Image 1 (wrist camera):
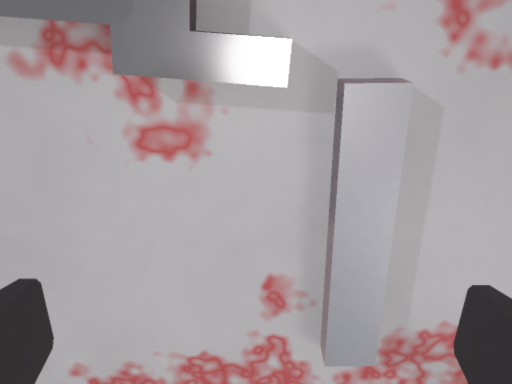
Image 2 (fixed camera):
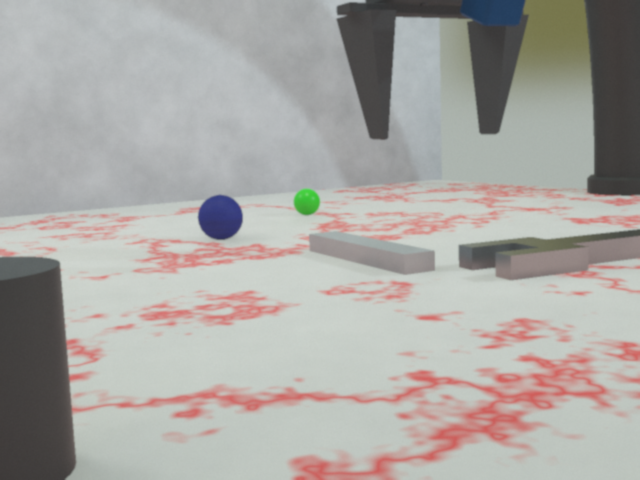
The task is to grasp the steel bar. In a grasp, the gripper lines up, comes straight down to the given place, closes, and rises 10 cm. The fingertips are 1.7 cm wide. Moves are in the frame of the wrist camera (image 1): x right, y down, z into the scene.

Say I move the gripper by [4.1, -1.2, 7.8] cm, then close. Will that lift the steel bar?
Yes

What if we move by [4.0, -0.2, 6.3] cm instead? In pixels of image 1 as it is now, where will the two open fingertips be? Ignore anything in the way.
[249, 254] and [482, 257]

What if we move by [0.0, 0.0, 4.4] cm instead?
[120, 269] and [389, 273]

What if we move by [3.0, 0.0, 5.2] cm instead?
[218, 264] and [470, 268]

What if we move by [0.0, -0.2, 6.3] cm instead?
[138, 252] and [371, 255]
